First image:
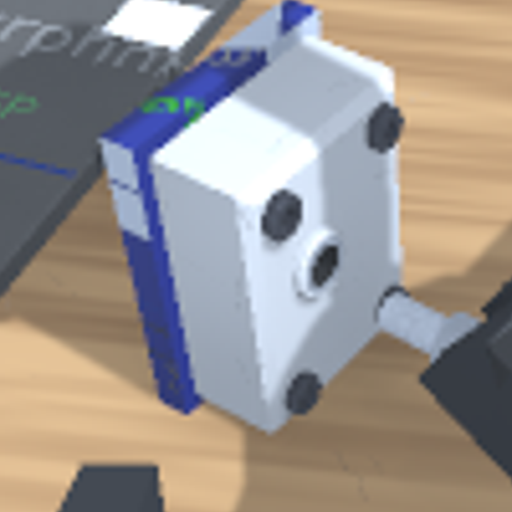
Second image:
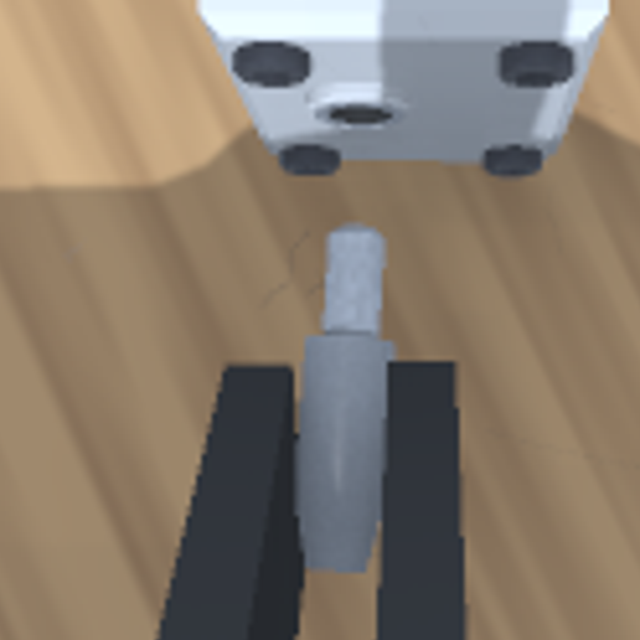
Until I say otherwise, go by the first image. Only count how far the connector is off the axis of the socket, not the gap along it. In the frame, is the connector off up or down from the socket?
down
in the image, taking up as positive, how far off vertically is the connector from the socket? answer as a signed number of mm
-1.8 mm
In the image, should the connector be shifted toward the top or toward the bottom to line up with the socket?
Toward the top
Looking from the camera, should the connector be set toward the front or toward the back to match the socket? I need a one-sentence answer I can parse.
It should be set toward the front.
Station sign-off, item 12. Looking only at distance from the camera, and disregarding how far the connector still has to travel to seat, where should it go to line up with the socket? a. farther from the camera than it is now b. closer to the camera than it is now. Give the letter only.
b
